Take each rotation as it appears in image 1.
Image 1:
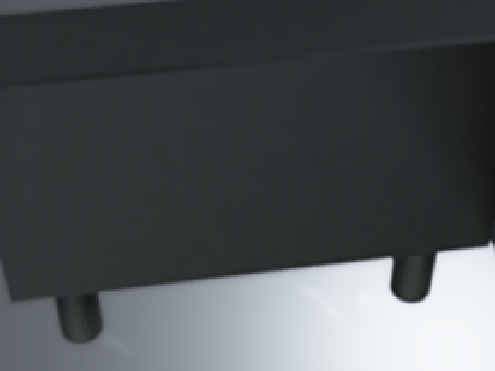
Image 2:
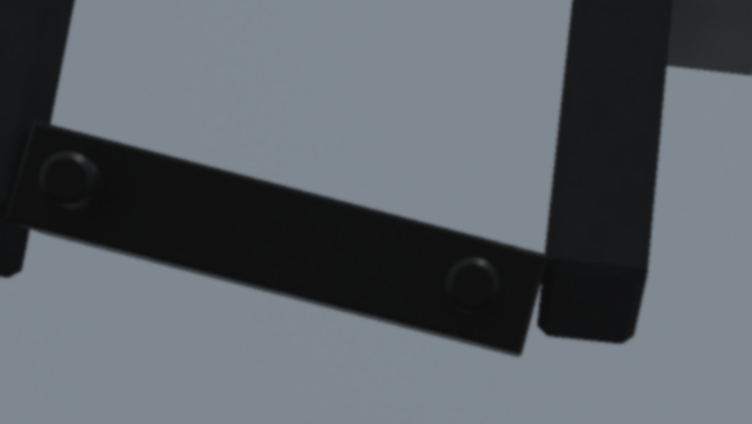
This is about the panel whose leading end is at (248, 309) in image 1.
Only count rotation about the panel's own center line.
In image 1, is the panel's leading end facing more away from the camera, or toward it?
Away

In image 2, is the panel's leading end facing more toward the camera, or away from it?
Toward

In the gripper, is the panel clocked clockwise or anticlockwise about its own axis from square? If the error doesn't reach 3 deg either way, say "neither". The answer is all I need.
Anticlockwise
